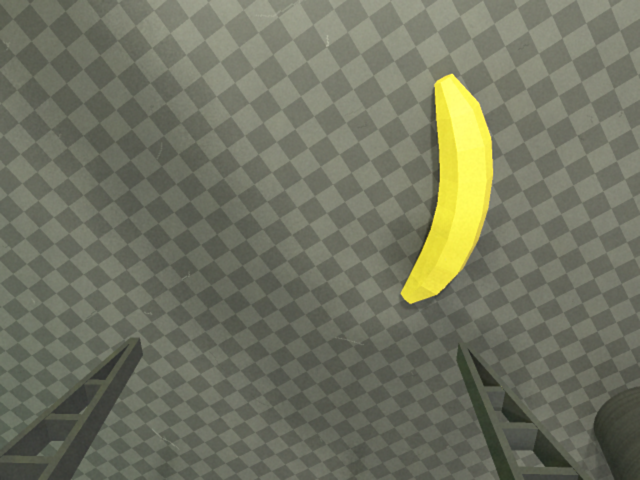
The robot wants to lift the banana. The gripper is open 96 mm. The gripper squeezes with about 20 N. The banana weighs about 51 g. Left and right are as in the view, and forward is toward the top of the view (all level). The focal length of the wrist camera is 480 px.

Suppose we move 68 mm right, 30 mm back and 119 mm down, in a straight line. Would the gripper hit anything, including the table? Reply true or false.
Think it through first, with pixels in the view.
Path of the gripper's tip: (298, 348) to (436, 265)
Height above the table: 147 mm to 28 mm
Nothing is in the way.
Answer: false

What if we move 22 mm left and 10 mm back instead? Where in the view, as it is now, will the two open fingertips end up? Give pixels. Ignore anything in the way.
(77, 371) and (382, 376)

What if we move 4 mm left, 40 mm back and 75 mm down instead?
(203, 322) and (403, 325)
